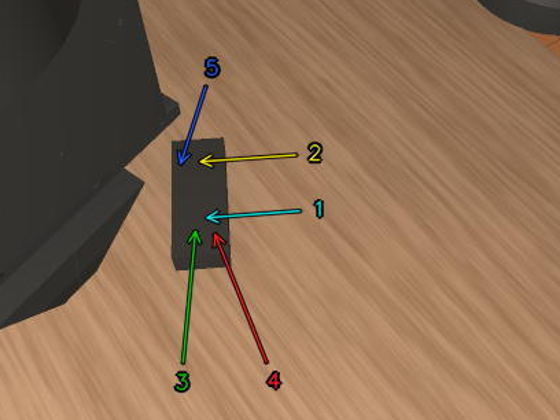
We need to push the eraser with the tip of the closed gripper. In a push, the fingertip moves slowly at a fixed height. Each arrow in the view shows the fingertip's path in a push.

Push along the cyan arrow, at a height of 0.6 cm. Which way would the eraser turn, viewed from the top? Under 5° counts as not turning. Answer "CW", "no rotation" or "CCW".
CW
